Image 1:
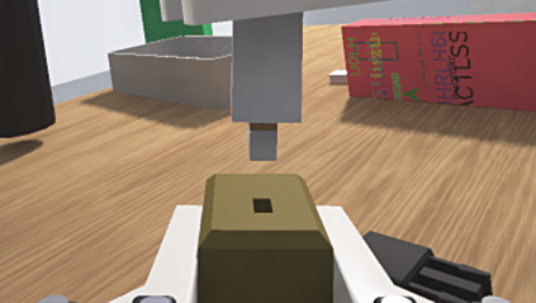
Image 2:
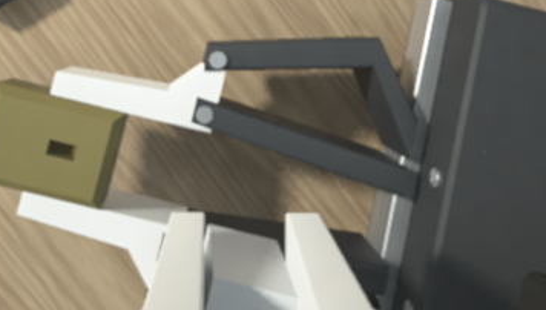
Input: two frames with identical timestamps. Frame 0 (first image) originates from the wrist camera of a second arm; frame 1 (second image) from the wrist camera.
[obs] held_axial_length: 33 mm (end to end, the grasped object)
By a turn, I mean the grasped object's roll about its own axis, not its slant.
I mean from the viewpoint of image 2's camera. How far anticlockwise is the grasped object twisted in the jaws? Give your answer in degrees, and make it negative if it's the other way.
-13

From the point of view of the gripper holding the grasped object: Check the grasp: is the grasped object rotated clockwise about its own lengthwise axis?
Yes

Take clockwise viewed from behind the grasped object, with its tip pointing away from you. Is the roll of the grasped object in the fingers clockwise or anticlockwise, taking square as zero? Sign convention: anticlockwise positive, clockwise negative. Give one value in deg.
-13

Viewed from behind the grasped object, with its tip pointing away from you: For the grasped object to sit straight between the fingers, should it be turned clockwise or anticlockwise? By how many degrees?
13 deg anticlockwise
